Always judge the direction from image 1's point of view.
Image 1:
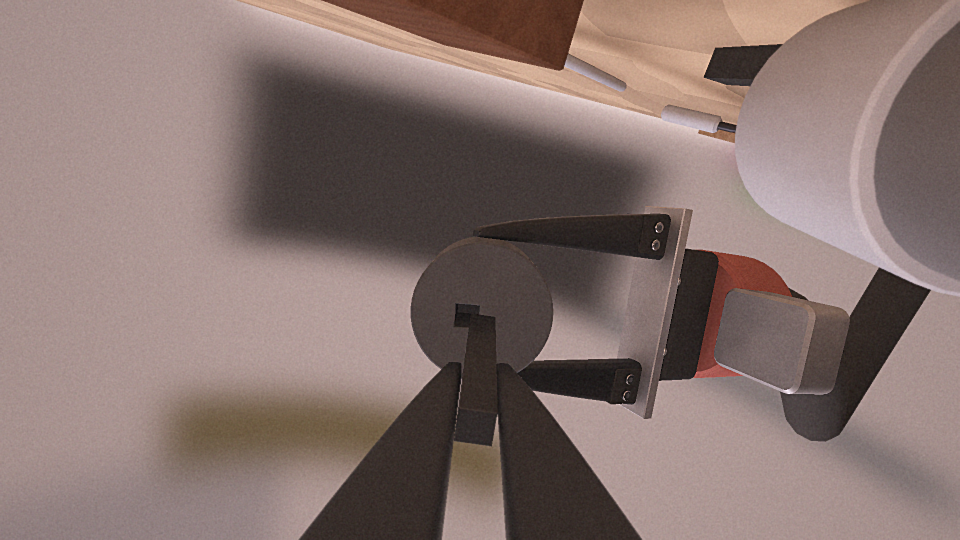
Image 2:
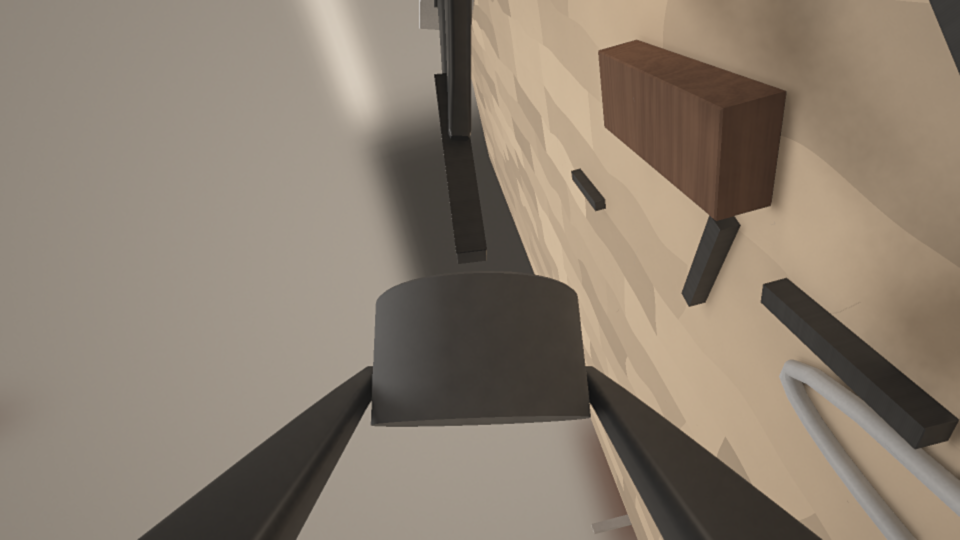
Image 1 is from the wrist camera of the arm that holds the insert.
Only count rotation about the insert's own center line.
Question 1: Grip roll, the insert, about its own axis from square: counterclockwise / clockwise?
clockwise
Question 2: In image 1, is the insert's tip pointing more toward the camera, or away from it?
away
